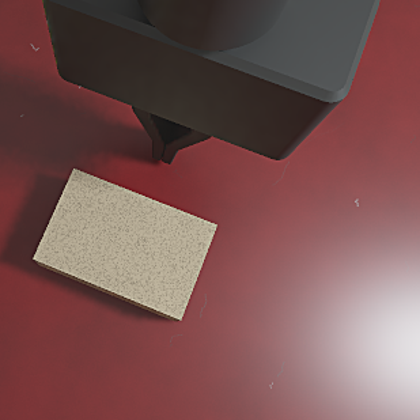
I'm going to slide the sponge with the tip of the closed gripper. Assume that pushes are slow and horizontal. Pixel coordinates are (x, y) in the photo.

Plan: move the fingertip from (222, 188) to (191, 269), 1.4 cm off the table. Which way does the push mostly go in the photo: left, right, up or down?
down

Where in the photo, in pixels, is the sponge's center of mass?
(125, 246)

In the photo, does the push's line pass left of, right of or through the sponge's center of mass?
Right of it

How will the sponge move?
It slides, and turns clockwise by about 30° (seen from above).
